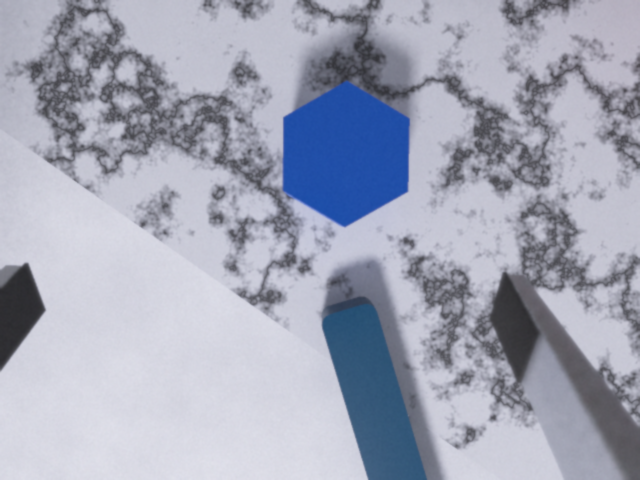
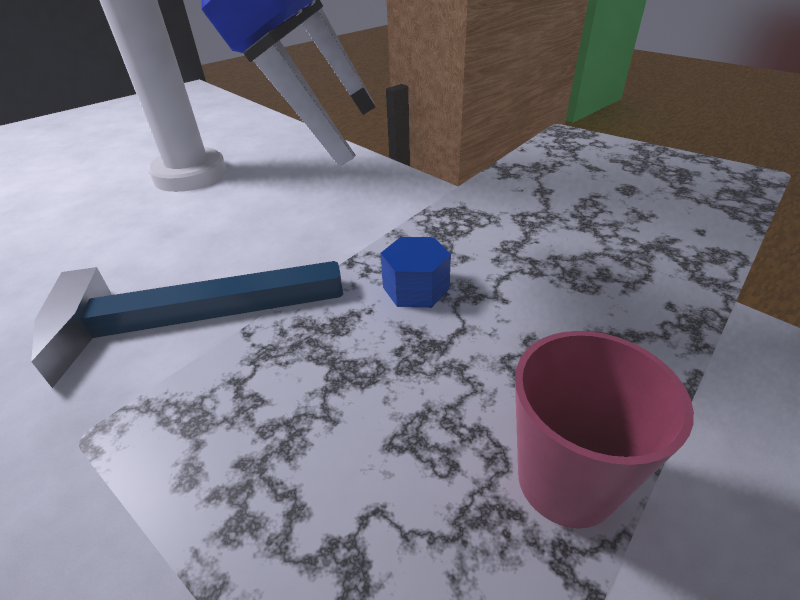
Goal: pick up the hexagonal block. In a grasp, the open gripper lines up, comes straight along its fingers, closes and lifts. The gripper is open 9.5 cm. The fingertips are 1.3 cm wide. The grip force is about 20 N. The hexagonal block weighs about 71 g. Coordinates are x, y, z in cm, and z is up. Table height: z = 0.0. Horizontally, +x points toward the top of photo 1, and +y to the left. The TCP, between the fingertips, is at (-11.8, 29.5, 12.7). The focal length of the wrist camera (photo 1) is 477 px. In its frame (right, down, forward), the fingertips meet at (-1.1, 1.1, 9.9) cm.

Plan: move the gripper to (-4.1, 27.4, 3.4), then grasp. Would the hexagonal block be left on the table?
Yes.
